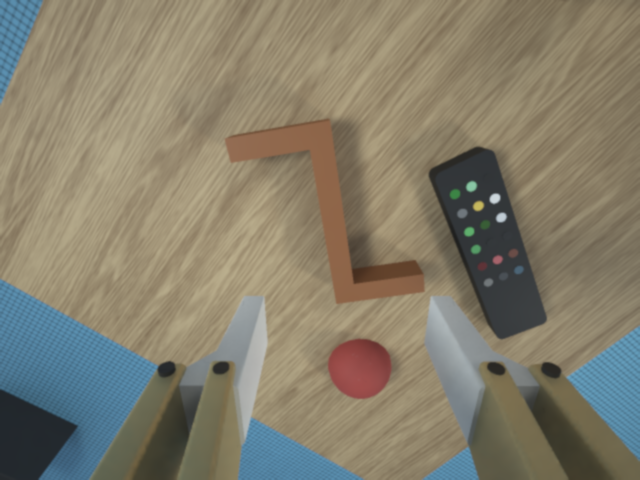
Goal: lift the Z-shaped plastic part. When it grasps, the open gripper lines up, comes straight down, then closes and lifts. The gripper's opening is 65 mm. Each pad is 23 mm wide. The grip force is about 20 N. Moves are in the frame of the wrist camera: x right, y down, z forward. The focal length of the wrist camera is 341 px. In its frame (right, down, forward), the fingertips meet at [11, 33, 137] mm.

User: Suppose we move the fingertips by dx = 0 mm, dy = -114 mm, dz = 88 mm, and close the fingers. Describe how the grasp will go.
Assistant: A finger hits the Z-shaped plastic part on the way in.

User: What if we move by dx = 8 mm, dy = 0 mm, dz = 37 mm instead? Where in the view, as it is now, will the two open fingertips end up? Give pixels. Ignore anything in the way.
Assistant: [292, 303] and [419, 303]

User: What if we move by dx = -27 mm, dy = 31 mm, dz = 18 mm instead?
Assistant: [213, 380] and [356, 380]
